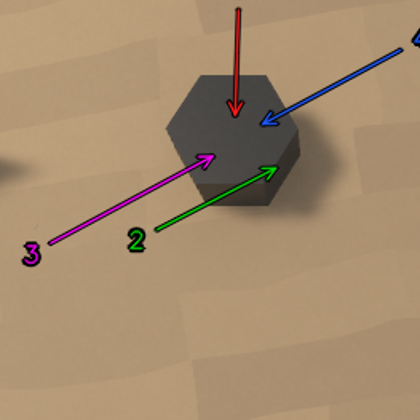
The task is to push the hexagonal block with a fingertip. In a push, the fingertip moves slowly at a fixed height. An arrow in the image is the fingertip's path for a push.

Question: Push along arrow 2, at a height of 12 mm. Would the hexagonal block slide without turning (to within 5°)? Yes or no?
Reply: No
